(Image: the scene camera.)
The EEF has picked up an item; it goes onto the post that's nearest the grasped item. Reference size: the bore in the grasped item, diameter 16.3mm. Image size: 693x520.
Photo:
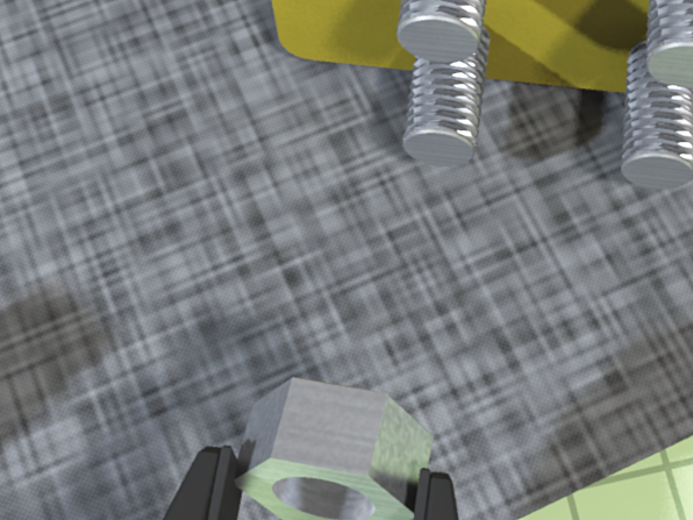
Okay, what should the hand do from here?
Swing the item's tail end 4° right and 6° away from the camera, pivoting on its leading end. Move the item 6.3 mm right and 2.5 mm towards the camera. Then guide it straight on.
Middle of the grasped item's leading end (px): (343, 418)
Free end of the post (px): (438, 41)
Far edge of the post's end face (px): (434, 61)
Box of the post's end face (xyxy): [399, 19, 477, 62]
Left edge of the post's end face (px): (399, 35)
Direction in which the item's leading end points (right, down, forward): [0.17, -0.80, 0.58]
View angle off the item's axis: 67°
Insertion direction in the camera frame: [0.11, -0.87, 0.49]
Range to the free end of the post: 26.2 cm

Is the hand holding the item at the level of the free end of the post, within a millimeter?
No
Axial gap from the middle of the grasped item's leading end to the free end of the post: 71.9 mm
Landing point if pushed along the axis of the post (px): (403, 43)
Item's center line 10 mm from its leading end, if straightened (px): (333, 480)
